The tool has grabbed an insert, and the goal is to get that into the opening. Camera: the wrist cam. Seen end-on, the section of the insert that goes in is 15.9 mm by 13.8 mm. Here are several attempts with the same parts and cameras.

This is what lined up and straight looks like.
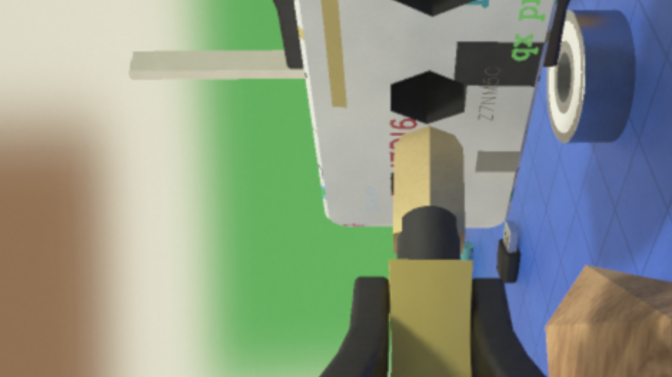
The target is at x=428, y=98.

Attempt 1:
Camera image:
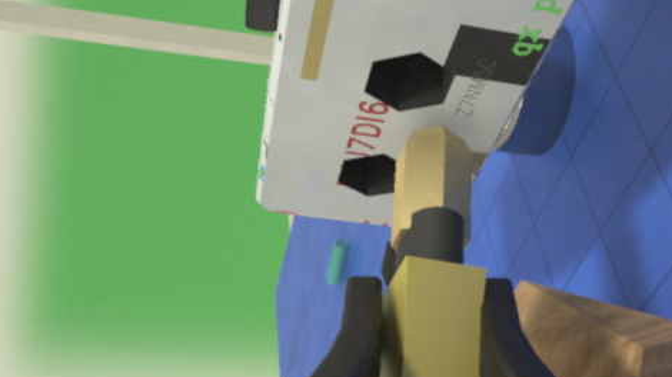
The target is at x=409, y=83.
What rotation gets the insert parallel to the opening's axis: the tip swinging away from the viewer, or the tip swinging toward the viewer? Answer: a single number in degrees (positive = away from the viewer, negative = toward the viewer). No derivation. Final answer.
0

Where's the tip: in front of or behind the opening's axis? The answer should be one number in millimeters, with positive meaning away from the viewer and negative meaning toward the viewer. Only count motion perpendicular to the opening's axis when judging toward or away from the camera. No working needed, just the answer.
15

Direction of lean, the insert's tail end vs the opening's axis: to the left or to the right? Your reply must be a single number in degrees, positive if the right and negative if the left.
-2
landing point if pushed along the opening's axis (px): x=434, y=129
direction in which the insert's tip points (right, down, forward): [0.05, -0.89, 0.45]
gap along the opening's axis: 3 mm

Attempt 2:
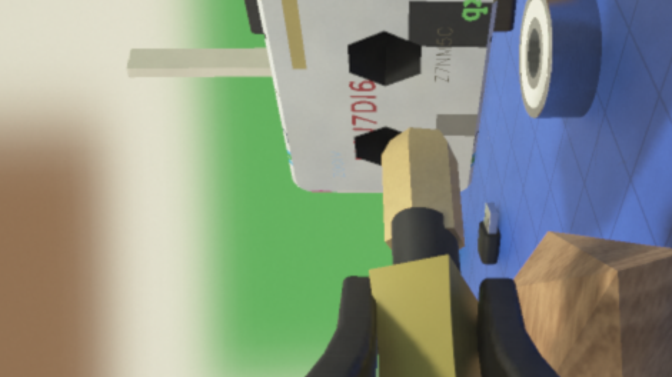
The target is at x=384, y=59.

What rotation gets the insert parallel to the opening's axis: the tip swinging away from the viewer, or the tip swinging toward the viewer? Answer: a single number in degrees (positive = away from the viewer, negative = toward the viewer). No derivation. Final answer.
0

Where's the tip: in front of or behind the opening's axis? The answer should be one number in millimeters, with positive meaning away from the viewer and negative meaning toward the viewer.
-1

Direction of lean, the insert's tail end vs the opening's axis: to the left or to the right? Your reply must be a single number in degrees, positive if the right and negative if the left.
3
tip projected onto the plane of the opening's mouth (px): x=419, y=57
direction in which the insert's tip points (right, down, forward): [-0.04, -0.89, 0.46]
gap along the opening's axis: 23 mm

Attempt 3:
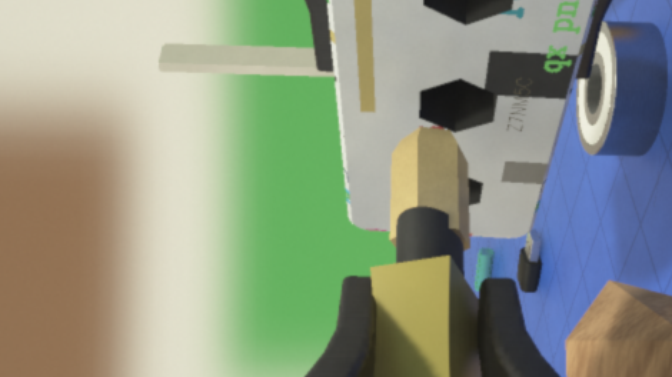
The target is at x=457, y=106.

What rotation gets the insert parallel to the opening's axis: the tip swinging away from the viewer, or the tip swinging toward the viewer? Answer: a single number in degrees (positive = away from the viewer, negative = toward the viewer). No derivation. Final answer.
0

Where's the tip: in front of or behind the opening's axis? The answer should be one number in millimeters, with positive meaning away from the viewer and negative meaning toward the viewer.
1

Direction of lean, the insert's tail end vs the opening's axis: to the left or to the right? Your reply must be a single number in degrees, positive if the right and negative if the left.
3
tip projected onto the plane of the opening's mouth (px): x=432, y=107
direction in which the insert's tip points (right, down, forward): [0.01, -0.89, 0.46]
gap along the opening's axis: 9 mm

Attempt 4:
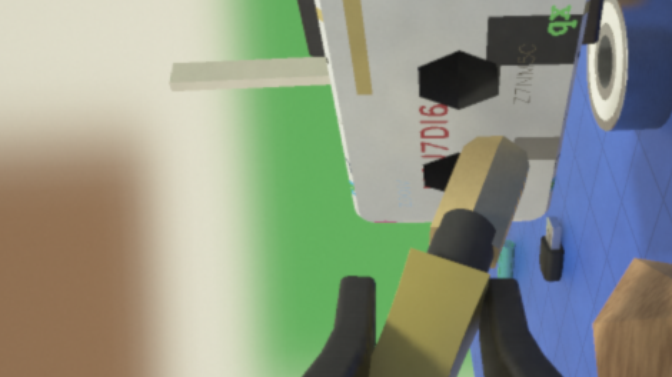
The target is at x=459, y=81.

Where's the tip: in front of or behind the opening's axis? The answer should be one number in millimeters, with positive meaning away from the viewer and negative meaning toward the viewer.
13

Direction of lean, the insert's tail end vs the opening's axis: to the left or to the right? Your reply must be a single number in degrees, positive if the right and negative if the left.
-20
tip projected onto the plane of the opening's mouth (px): x=498, y=118
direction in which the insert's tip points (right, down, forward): [0.35, -0.83, 0.43]
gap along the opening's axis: 9 mm
